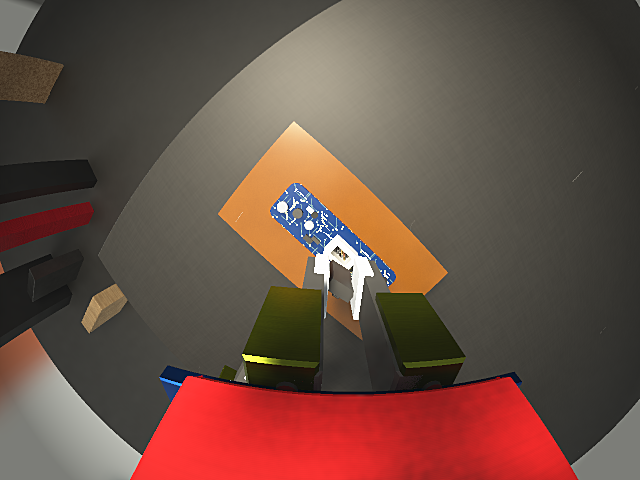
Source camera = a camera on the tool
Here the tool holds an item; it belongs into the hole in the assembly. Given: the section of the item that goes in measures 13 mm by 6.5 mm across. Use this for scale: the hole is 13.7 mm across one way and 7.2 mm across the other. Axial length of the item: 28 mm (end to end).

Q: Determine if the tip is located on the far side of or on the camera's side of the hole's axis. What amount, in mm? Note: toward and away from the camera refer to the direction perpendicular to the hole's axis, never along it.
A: far side, 1.1 mm
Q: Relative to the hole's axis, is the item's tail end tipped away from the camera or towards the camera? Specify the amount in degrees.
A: away, 2 deg
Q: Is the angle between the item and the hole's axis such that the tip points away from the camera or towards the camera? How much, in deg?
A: towards, 2 deg
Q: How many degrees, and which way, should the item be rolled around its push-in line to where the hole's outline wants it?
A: 8° clockwise.
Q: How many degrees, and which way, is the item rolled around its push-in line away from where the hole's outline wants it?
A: 8° counterclockwise.
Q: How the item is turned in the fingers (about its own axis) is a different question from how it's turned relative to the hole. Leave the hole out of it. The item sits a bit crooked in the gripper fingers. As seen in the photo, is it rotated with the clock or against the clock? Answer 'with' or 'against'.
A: with
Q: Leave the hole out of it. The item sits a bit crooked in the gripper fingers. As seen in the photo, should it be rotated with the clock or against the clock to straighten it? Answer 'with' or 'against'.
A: against
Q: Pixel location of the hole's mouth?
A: [341, 256]
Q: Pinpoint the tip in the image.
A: [338, 268]
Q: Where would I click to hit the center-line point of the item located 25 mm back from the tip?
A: [340, 287]
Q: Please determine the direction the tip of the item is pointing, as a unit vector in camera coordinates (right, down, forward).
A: [0.02, -0.27, 0.96]
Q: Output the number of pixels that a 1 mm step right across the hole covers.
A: 1.5
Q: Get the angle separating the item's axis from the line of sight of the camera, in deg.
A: 23 deg
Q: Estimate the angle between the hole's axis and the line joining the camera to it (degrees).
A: 18 deg
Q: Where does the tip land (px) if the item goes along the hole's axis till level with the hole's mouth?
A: [338, 257]
